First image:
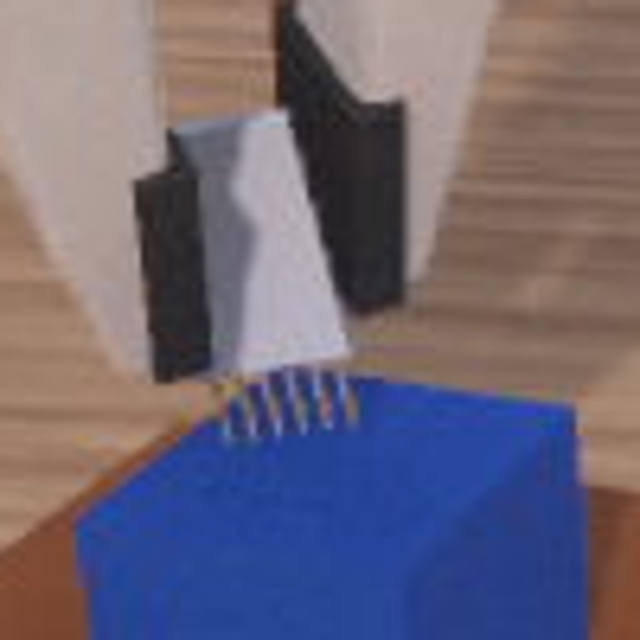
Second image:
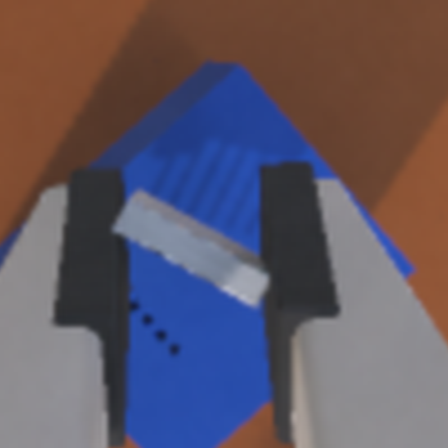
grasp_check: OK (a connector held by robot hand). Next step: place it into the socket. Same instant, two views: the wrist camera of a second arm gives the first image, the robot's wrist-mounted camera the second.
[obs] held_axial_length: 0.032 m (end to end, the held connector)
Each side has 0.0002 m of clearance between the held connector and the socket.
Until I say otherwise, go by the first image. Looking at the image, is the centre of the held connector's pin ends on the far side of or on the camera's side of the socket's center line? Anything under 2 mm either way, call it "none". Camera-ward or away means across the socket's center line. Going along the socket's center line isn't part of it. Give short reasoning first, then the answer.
The first image: tip at [292, 433], socket at [271, 495]
The second image: tip at [192, 231], socket at [141, 312]
Let g be the gap along the axis, d the offset away from the first image's camera, and s the offset to the right in the first image
s ≈ 2.8 mm
In the first image it looks 6.0 mm out along the axis: 0.91 g + 0.42 d = 6.0
In the second image it looks -6.5 mm out along the axis: 0.23 g - 0.73 d + 0.65 s = -6.5
Solving: g = 1.2 mm, d = 11.8 mm
Answer: far side
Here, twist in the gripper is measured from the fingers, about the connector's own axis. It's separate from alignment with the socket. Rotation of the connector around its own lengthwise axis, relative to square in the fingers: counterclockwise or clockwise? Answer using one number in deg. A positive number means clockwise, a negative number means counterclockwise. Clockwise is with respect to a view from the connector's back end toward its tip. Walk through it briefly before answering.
Across its tip, its midline runs from [228, 442] to [357, 423]
Square in the fingers, that would run from [231, 455] to [353, 411]
So it's rolled about 31° clockwise
Answer: 31
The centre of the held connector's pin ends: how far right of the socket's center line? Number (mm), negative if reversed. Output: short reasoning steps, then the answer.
Tip at [292, 433], socket at [271, 495]
Gap along the axis ≈ 1.2 mm
Pushed straight in, it lands at [294, 443]
Its miss has a component of 28.7 px right
Scale that way ≈ 10.22 px/mm
Offset = 28.7 / 10.22 = 2.8 mm
Answer: 2.8
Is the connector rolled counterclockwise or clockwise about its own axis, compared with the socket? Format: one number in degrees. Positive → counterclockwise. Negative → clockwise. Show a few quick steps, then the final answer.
Across its tip, its midline runs from [228, 442] to [357, 423]
Matched to the socket, that would run from [235, 432] to [351, 433]
So it's rolled about 20° counterclockwise
Answer: 20
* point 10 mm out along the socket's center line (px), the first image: [259, 399]
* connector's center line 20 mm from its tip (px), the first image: [239, 244]
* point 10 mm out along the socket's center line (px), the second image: [149, 330]
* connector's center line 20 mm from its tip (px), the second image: [192, 243]
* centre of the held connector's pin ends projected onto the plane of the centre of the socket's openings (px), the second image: [191, 230]
